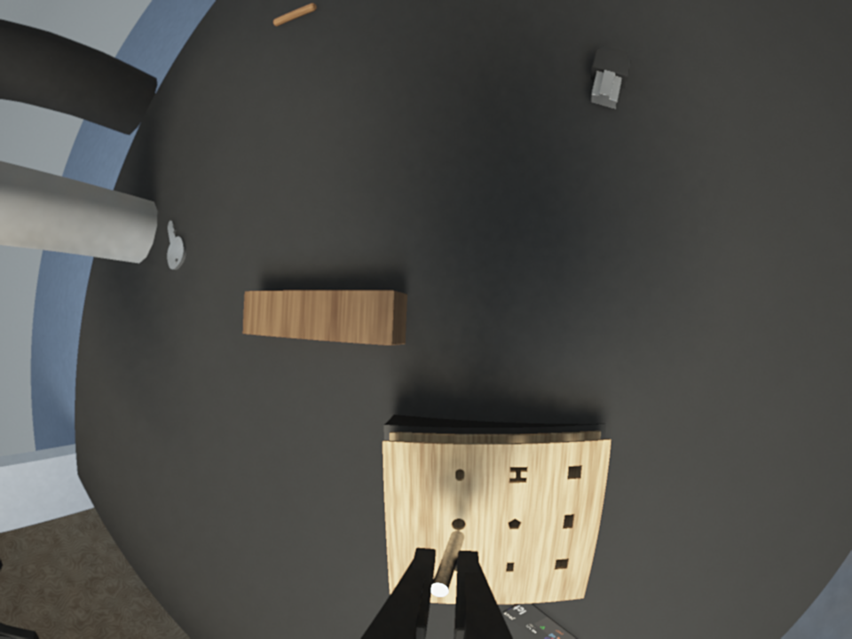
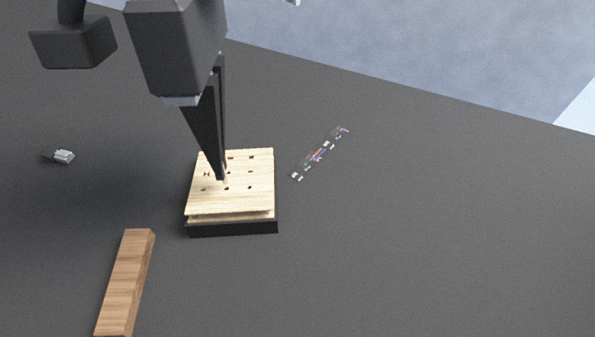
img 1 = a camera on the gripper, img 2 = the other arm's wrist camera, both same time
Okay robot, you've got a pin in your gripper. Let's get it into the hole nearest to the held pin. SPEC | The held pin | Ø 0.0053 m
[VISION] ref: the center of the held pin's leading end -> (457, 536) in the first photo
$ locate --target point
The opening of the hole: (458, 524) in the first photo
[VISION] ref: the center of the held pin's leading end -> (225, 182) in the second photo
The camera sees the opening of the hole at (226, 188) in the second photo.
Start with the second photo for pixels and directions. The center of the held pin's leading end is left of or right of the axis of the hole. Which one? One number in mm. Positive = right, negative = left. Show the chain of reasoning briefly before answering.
Tip at (225, 182), hole at (226, 188)
Gap along the axis ≈ 7.9 mm
Pushed straight in, it lands at (227, 188)
Its miss has a component of 0.7 px right
Scale that way ≈ 1.1 px/mm
Offset = 0.7 / 1.1 = 0.6 mm
Final answer: 0.6
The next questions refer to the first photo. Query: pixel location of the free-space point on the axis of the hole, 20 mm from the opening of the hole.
(455, 553)
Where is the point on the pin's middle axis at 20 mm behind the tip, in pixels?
(447, 567)
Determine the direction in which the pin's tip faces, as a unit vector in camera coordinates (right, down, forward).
[0.22, 0.04, 0.97]
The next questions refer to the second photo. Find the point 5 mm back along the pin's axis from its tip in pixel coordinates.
(224, 179)
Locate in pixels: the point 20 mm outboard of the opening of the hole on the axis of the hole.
(222, 172)
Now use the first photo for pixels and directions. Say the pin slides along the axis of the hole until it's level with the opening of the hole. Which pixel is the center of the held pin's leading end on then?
(458, 525)
